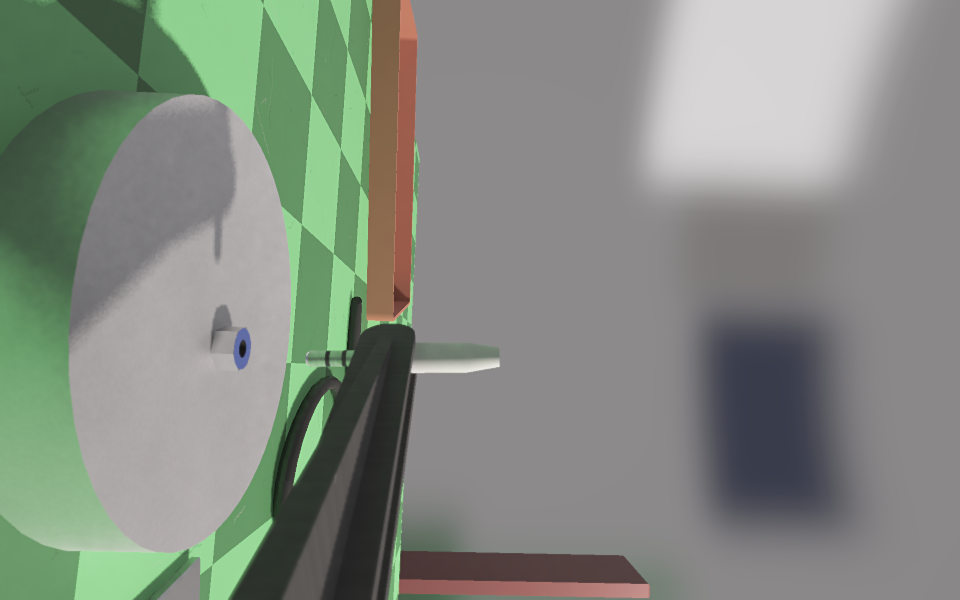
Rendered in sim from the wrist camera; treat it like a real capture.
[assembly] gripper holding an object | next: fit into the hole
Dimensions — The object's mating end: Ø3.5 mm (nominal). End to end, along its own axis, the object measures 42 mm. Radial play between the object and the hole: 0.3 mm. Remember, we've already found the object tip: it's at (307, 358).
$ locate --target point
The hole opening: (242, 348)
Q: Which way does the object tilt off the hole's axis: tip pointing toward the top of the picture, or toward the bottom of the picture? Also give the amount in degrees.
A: 2° down
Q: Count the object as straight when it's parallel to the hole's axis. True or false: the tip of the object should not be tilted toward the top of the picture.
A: False
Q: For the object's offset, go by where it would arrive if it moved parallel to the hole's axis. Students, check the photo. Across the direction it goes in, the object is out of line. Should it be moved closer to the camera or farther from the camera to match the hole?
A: Farther
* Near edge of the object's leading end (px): (305, 358)
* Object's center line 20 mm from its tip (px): (399, 357)
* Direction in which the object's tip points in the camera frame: [-1.00, 0.01, -0.04]
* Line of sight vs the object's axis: 74°
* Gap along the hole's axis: 15.2 mm
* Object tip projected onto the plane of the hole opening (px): (236, 356)
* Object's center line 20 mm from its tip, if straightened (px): (399, 361)
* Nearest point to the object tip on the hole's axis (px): (311, 351)
